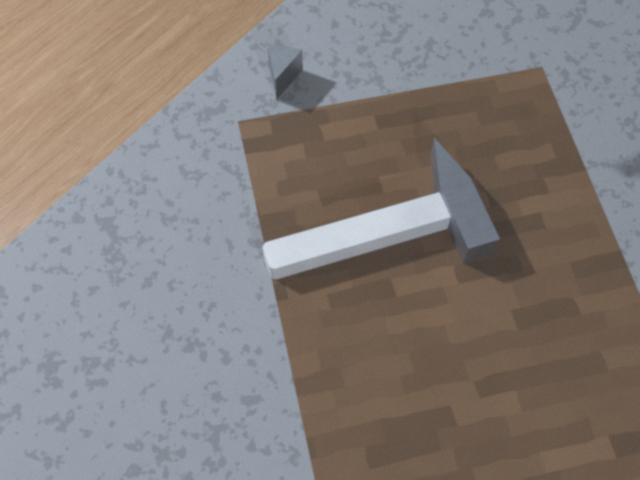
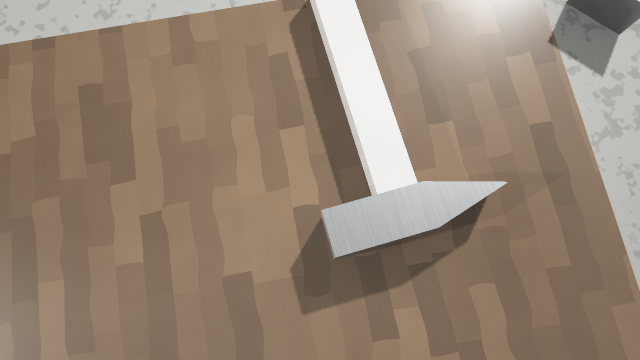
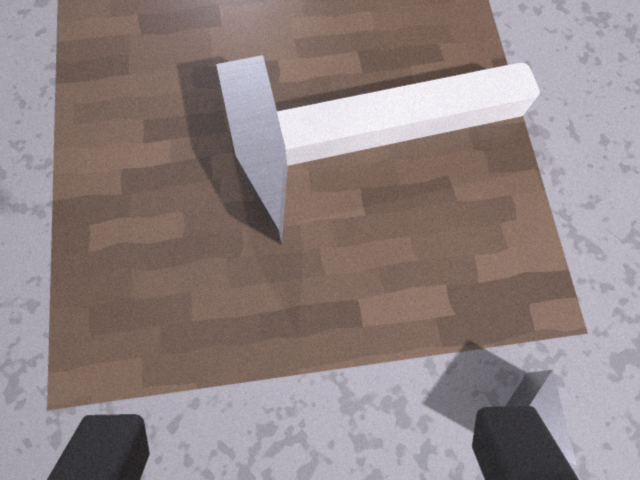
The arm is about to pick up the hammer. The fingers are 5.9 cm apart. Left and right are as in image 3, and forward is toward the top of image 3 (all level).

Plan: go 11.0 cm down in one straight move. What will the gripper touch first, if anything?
Nothing
